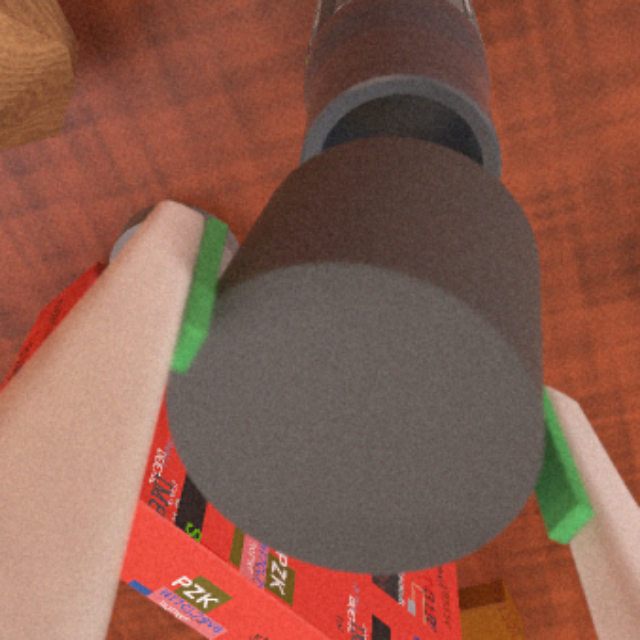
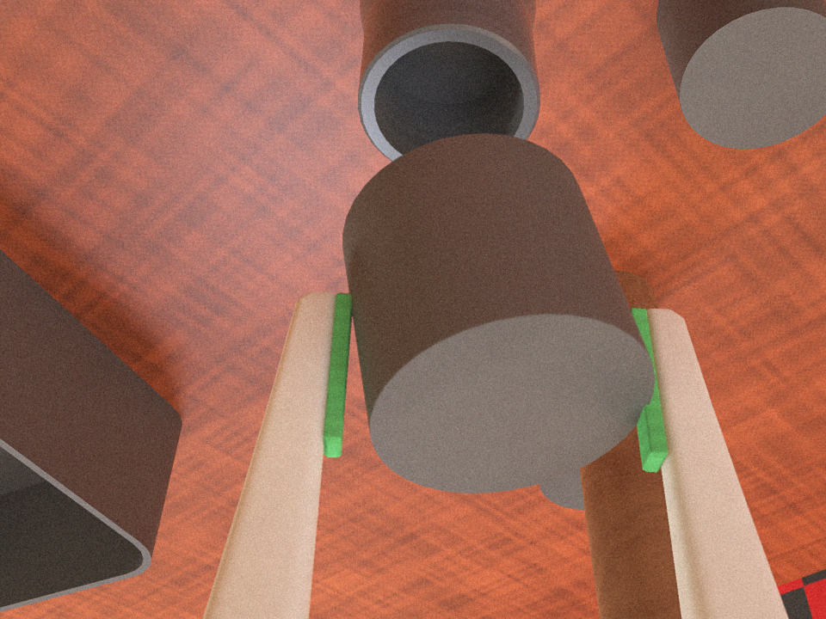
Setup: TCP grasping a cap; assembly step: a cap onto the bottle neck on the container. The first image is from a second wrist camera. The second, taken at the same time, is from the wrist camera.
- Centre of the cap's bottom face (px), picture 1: [392, 273]
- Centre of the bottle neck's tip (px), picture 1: [399, 173]
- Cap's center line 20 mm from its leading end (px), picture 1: [367, 364]
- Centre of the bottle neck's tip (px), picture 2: [448, 108]
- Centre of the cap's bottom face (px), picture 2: [463, 231]
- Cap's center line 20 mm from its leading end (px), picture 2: [493, 339]
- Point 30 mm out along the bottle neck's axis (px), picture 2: [450, 234]
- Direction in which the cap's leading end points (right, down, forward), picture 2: [-0.15, -0.73, 0.67]
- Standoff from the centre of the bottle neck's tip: 29 mm
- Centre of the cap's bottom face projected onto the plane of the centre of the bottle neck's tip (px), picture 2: [460, 110]
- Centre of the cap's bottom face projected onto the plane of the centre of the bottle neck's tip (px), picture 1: [390, 165]

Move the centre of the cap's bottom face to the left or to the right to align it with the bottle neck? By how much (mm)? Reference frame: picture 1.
1 mm right

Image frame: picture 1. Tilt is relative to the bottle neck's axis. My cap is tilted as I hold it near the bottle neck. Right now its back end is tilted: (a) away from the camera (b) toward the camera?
b

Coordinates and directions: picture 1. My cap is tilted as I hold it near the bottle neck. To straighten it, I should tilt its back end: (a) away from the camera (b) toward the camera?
a

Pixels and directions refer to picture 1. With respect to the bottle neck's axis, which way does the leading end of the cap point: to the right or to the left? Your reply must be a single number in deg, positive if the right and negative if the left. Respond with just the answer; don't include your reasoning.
8

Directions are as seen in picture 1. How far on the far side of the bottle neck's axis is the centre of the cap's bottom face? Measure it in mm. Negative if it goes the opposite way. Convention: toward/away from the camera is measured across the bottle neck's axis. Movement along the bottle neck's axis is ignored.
-1

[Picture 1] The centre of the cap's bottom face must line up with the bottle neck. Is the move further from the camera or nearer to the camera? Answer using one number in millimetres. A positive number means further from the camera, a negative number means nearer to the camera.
1

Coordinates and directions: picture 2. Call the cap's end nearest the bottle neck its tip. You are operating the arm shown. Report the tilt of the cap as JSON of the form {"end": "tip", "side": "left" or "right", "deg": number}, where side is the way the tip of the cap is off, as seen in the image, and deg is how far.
{"end": "tip", "side": "left", "deg": 10}

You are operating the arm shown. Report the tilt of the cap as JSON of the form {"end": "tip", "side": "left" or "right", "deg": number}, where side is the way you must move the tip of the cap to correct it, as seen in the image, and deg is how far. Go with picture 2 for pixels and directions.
{"end": "tip", "side": "right", "deg": 10}
